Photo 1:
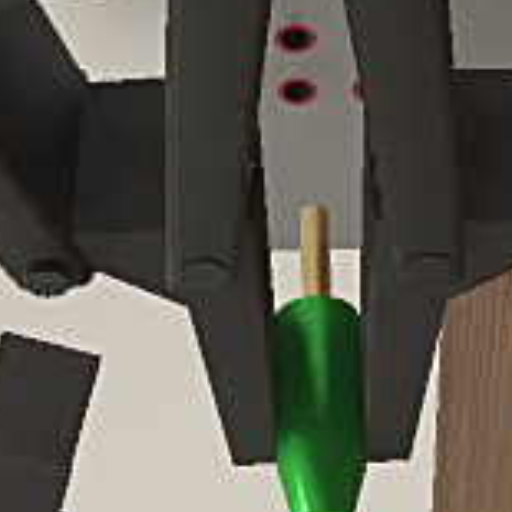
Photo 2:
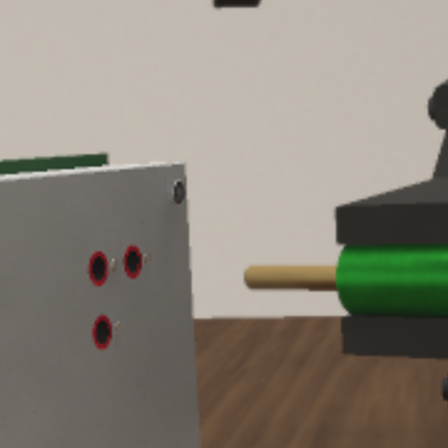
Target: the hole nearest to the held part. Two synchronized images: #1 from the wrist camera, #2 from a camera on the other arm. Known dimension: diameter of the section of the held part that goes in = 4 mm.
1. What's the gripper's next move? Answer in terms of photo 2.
Swing the held part's rear end 2.7 degrees farther from the camera, pivoting on its tip. Shift the held part 0.0013 m up in the image and 0.0031 m closer to the camera. Then push it straight in.
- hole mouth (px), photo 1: [297, 91]
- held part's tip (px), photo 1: [314, 210]
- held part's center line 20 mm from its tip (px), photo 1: [317, 330]
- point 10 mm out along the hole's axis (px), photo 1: [299, 137]
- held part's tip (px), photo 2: [248, 277]
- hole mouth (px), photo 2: [98, 268]
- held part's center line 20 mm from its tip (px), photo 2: [364, 278]
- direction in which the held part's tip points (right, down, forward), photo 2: [-0.76, 0.01, 0.66]
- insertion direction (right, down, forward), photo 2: [-0.79, 0.00, 0.62]
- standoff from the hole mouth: 0.0270 m
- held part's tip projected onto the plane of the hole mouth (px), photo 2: [108, 276]
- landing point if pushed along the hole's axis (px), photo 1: [308, 77]
